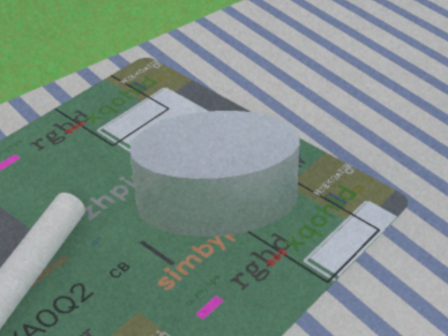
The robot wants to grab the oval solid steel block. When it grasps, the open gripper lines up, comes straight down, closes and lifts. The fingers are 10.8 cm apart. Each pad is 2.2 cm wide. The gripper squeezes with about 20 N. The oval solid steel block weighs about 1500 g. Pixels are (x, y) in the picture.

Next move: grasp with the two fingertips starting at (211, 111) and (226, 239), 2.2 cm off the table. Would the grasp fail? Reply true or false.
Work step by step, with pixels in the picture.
Way in: clear.
The fingers overlap it by 2.3 cm from their tips.
Width at the pads: 5.6 cm
Once gripped, the pads press on it head-on.
Weight: about 1500 g
Center of mass: (217, 172), 0.1 cm horizontally from the middle of where it's gripped
The pads can hold that.
Answer: false
